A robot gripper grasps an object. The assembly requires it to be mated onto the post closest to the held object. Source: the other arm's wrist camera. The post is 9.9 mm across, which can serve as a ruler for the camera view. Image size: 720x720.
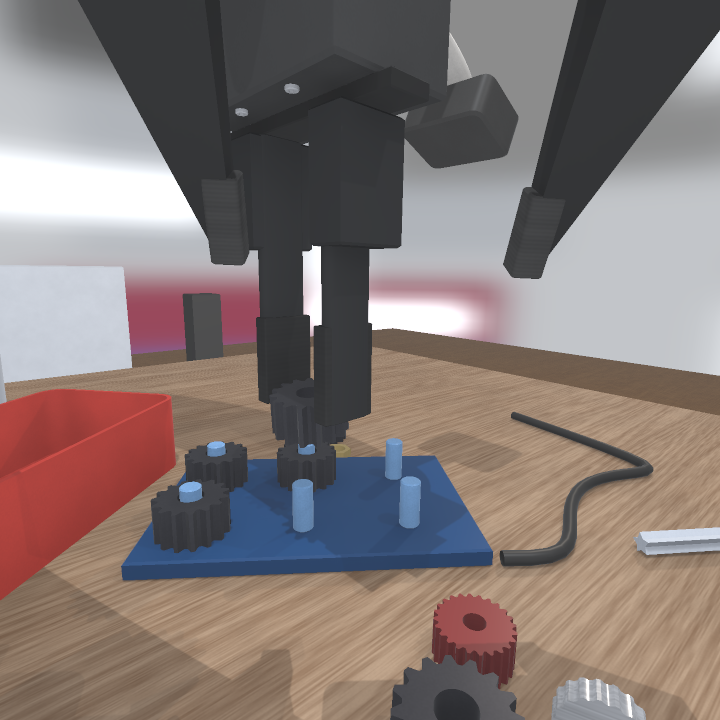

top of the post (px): [302, 483]
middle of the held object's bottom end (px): [311, 428]
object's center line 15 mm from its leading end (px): [309, 398]
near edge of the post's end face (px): [302, 487]
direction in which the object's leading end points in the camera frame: [0.01, 0.94, 0.33]
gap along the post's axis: 28.0 mm
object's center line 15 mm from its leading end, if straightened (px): [310, 397]
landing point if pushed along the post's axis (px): [311, 484]

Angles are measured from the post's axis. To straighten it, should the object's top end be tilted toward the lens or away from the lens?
Away from the lens, 8 degrees.

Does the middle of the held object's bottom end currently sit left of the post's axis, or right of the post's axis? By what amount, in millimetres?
right, 4.2 mm

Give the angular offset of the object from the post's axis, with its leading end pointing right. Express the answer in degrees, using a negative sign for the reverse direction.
+2

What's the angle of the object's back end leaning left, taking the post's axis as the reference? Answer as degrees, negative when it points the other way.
+2
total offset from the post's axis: 4.8 mm
